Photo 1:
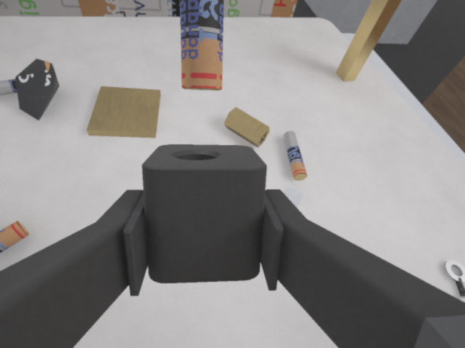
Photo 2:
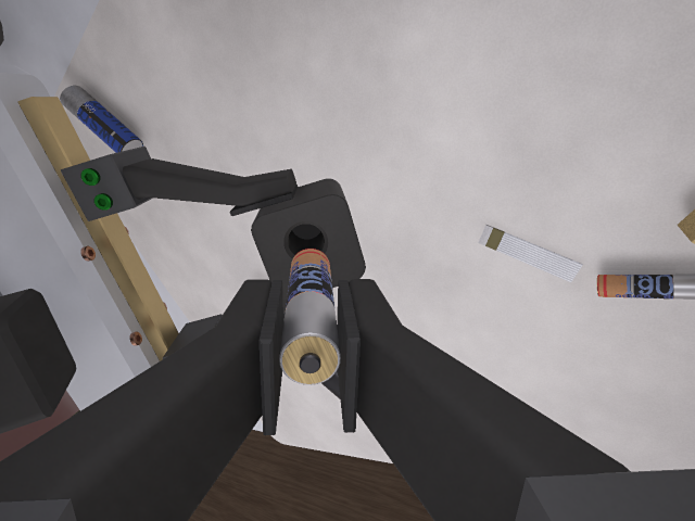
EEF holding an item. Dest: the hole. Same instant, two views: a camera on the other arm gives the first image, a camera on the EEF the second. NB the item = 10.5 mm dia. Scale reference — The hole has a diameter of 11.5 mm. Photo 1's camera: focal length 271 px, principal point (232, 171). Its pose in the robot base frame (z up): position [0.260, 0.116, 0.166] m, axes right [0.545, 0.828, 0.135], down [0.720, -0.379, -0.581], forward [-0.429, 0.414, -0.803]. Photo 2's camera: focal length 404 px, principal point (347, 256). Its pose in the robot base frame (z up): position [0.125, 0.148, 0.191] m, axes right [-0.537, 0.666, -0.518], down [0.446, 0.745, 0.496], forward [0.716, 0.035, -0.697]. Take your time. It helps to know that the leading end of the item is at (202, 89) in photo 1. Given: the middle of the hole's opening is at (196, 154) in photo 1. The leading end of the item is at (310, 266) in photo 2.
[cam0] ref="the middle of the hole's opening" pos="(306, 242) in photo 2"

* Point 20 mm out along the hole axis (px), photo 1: (195, 77)
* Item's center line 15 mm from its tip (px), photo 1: (202, 26)
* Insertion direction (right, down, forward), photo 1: [-0.03, 0.96, 0.27]
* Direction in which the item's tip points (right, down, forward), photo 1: [-0.03, 0.96, 0.27]
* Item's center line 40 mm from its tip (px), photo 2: (310, 347)
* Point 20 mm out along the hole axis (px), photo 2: (305, 266)
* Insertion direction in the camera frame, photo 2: [-0.08, -0.34, 0.94]
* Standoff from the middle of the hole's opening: 17.0 mm
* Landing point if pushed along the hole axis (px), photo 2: (310, 246)
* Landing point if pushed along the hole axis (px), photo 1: (202, 153)

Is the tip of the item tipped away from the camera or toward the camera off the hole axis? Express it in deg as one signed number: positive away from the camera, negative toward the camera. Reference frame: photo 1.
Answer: 0.0

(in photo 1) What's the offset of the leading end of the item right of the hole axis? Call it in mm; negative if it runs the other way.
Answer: +1.5

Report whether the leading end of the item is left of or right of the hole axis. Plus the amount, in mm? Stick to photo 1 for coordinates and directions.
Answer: Right, 1.5 mm

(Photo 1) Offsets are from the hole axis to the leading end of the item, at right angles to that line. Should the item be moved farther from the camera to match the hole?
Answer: No

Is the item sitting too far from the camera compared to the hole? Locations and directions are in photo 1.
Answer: Yes

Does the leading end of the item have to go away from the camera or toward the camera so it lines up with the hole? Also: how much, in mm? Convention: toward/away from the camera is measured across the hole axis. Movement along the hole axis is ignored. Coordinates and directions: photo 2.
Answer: Toward, 1.1 mm
